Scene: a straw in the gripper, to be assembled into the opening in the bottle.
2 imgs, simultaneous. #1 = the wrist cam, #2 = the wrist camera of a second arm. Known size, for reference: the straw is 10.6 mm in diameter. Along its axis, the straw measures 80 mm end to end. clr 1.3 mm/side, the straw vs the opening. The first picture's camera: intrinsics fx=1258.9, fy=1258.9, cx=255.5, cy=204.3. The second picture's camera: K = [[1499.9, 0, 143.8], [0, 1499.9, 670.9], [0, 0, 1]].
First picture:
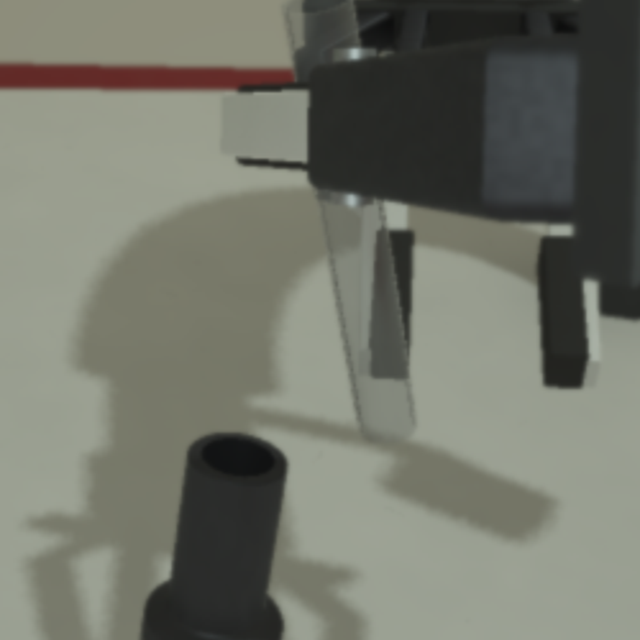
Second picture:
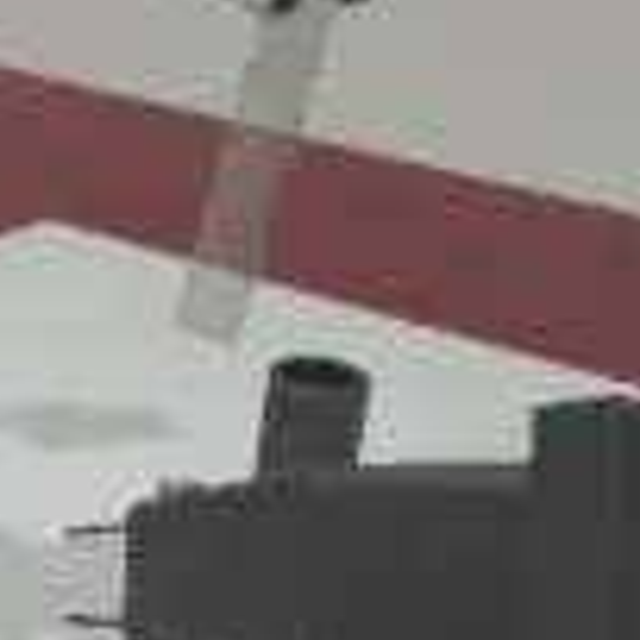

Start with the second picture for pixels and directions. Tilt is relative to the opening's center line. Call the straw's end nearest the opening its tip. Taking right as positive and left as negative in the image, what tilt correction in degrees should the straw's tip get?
9°

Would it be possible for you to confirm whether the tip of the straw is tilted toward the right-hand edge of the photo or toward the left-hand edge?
It is tilted toward the left-hand edge.

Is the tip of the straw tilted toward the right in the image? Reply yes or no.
no

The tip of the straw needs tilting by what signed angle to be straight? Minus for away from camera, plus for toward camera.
-18°

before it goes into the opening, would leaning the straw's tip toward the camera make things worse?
yes

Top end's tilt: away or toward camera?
away

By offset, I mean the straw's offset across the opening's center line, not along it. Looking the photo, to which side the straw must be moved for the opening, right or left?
Right

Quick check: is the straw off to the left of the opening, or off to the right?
It's off to the left.

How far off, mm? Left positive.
20.1 mm

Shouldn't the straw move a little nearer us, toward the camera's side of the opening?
No

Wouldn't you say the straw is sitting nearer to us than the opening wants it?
Yes
